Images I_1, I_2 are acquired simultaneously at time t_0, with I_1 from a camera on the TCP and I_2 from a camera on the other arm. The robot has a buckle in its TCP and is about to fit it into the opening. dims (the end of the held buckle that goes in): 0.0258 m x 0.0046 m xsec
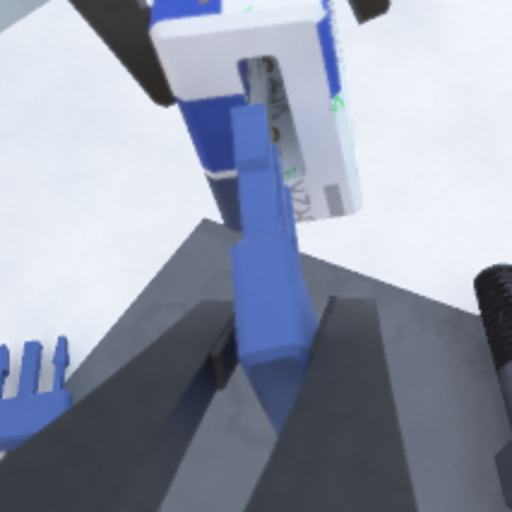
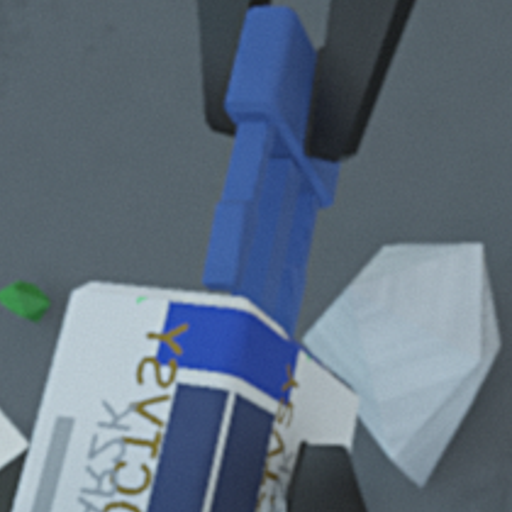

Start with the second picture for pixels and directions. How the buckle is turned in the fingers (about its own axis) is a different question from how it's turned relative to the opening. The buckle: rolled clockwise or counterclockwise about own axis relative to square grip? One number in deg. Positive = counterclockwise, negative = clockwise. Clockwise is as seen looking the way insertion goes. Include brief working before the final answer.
Across its tip, its midline runs from x=234, y=315 to x=265, y=316
Square in the fingers, that would run from x=234, y=314 to x=265, y=317
So it's rolled about 1° clockwise
So: -1

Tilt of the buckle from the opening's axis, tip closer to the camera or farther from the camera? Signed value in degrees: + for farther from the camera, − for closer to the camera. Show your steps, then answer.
Tip at x=250, y=316
30 mm back along its center line: x=289, y=130
If it were straight, that would be at x=293, y=123
The difference has a component of 7.1 px farther from the camera
At about 2.86 px/mm, that's 7.1 / 2.86 = 2.5 mm
Its tail end leans asin(2.5 / 30) = 5° that way, so its tip points closer to the camera
So: -5

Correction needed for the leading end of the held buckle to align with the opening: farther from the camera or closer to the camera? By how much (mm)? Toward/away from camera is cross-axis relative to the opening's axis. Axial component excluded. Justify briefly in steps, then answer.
The second picture: tip at x=250, y=316, opening at x=220, y=334
The first picture: tip at x=263, y=154, opening at x=273, y=122
Let g be the gap along the axis, d the offset away from the second picture's camera, and s the offset to the right in the second picture
s ≈ 3.3 mm
In the second picture it looks 3.3 mm out along the axis: 0.98 g - 0.21 d = 3.3
In the first picture it looks 4.9 mm out along the axis: 0.72 g + 0.57 d + 0.4 s = 4.9
Solving: g = 3.7 mm, d = 1.6 mm
So: Closer, 1.6 mm

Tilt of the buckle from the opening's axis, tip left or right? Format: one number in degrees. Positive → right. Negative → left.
0

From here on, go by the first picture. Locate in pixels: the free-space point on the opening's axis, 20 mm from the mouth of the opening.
x=279, y=225

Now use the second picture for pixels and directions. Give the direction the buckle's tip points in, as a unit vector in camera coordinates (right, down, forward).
[-0.14, 0.94, -0.33]

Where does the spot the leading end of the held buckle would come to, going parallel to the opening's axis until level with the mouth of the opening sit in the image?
x=244, y=341

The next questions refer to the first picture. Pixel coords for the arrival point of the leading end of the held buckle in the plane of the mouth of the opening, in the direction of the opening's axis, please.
x=262, y=136
